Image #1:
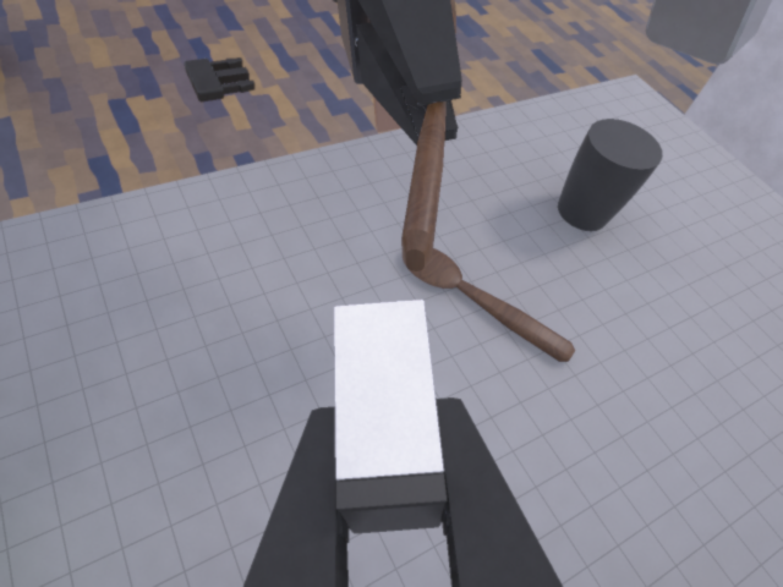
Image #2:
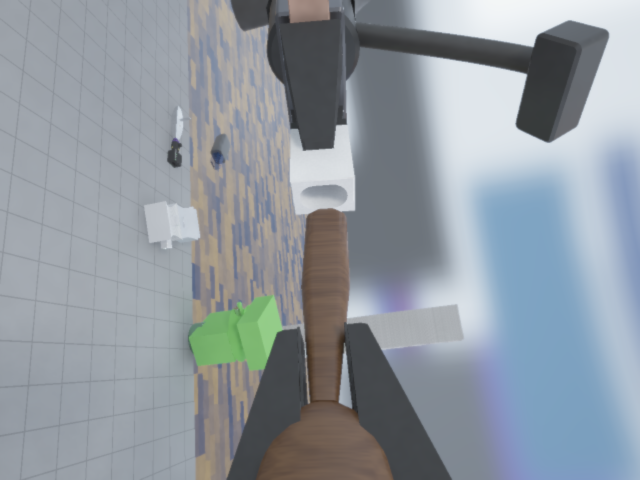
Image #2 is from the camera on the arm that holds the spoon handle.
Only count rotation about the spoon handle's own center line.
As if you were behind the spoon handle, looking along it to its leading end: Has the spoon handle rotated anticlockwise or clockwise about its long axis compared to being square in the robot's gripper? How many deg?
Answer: Clockwise, 0.7 degrees
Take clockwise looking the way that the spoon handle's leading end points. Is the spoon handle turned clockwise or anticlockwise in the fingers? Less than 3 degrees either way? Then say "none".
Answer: none
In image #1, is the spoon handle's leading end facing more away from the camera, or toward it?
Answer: Toward
